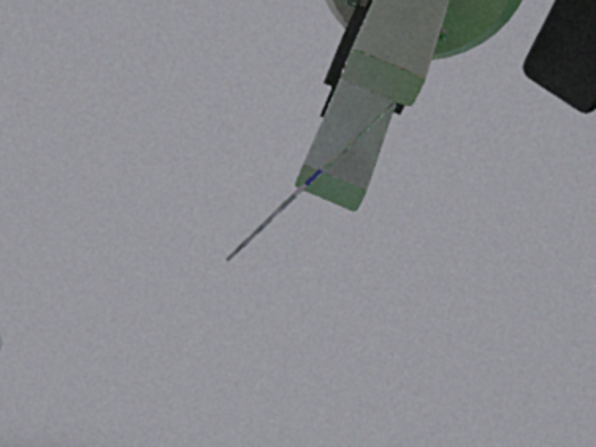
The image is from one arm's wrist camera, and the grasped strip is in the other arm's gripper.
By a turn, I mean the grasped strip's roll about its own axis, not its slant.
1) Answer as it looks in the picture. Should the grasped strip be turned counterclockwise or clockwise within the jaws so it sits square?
Counterclockwise
